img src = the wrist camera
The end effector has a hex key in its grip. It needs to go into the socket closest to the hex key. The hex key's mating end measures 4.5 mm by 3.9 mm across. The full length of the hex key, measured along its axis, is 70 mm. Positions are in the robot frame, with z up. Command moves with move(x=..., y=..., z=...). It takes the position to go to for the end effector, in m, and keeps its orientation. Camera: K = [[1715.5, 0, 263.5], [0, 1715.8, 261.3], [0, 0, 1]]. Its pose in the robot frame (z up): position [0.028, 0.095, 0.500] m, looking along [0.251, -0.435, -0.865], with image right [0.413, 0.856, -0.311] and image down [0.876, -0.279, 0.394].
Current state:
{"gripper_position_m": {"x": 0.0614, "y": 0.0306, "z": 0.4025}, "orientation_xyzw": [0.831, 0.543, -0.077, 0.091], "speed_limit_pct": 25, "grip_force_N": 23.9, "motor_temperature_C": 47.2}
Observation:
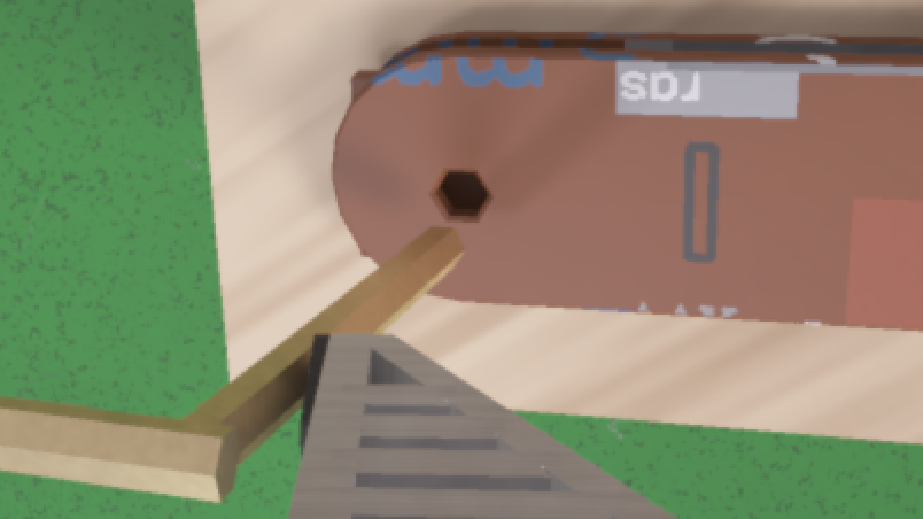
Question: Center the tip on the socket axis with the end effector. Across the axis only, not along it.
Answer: move(x=0.0591, y=0.0320, z=0.4025)
